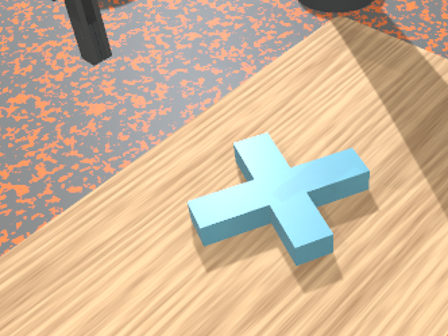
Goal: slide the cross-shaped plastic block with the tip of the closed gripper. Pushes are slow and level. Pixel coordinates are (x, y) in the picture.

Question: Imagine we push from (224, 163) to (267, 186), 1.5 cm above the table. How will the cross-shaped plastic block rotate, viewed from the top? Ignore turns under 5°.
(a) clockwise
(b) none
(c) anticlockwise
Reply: b
